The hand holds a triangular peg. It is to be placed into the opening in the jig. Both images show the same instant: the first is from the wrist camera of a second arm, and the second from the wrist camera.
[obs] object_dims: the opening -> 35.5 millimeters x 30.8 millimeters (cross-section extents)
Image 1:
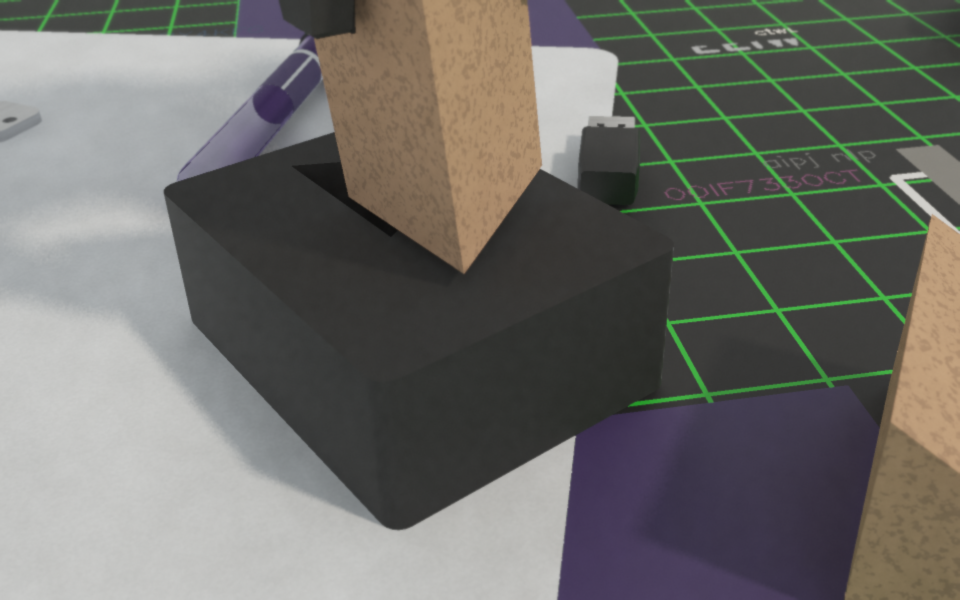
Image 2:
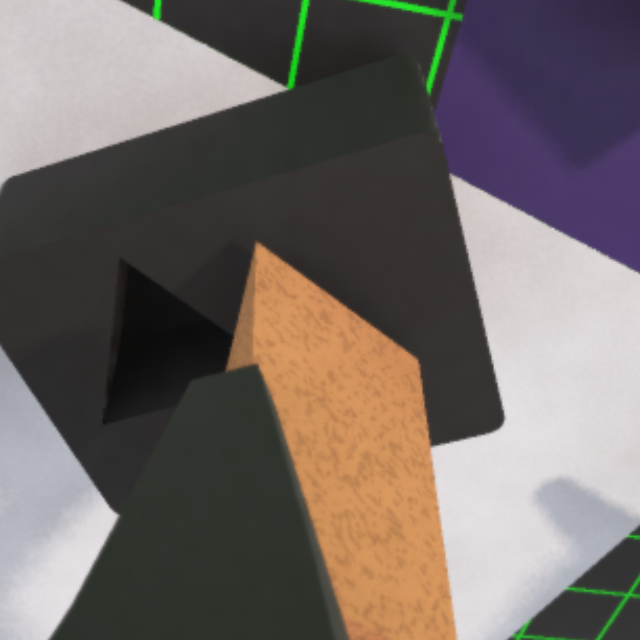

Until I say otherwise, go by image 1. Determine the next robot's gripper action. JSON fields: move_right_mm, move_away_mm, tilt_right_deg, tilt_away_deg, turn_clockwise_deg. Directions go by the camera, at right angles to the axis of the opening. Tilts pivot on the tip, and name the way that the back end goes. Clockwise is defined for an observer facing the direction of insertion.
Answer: {"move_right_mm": -11.5, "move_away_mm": 18.7, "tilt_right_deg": 5, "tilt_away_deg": 1, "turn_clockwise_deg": 0}
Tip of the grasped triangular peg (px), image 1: [451, 208]
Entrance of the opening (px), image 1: [385, 182]
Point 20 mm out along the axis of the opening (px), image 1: [376, 81]
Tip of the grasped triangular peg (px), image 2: [298, 340]
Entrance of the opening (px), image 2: [172, 357]
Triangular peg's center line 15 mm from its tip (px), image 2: [299, 408]
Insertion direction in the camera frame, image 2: [-0.02, -0.67, 0.74]
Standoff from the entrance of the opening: 4 mm
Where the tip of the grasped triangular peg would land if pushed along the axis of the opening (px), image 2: [297, 326]
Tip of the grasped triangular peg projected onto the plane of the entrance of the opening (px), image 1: [452, 228]
